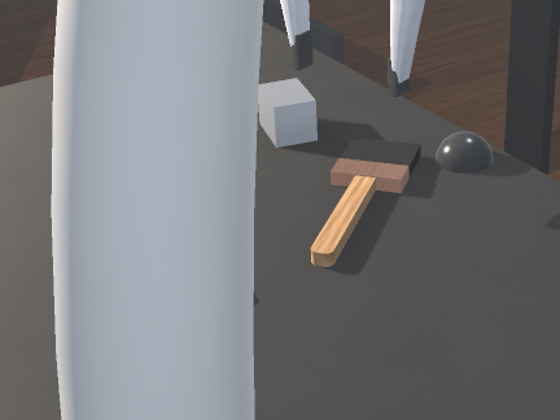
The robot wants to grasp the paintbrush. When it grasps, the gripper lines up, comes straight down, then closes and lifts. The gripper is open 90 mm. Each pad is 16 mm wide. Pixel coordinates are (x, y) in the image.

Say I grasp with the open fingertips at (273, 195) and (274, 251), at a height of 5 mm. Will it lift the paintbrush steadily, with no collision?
No
